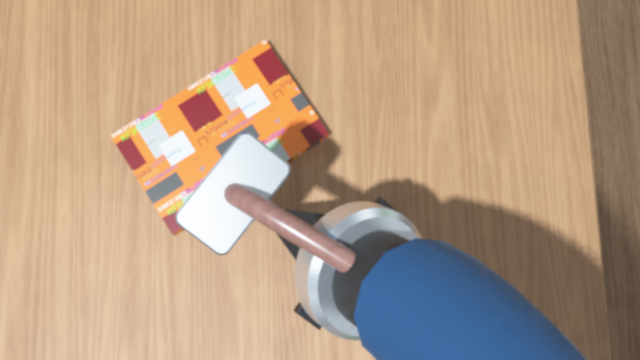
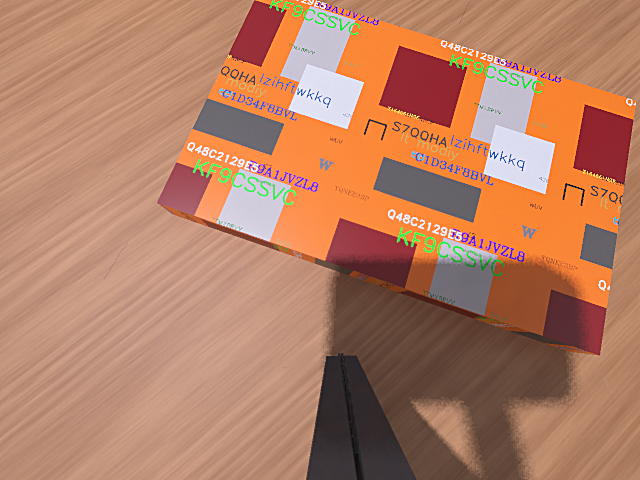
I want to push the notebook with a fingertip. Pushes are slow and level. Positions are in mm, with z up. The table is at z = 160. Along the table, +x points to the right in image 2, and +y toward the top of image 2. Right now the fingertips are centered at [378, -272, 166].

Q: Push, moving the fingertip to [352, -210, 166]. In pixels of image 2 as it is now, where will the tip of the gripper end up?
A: [263, 184]

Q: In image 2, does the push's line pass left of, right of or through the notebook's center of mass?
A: Left of it

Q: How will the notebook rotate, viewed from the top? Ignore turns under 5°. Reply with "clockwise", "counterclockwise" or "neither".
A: clockwise

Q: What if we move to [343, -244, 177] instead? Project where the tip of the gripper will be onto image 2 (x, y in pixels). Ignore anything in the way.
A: [224, 277]

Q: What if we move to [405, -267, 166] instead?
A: [424, 354]

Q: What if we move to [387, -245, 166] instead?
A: [364, 284]

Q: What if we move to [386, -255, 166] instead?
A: [364, 313]

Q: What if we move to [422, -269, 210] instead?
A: [594, 386]
